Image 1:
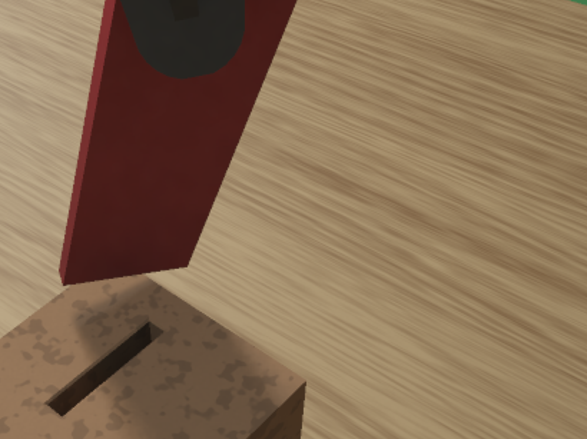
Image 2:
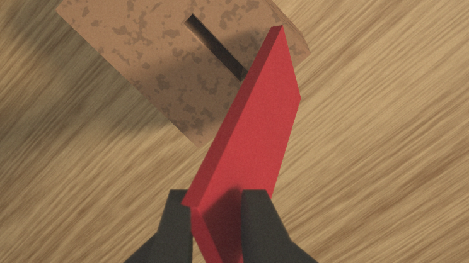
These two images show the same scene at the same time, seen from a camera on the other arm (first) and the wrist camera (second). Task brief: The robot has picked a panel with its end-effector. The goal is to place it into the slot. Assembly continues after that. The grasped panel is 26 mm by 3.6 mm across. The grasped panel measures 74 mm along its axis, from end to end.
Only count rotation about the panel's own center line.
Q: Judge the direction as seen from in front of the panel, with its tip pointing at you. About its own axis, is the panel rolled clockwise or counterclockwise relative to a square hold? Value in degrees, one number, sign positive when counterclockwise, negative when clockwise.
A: -19

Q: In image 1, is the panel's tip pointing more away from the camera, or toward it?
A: Away

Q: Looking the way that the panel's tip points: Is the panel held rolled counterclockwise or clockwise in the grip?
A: Counterclockwise
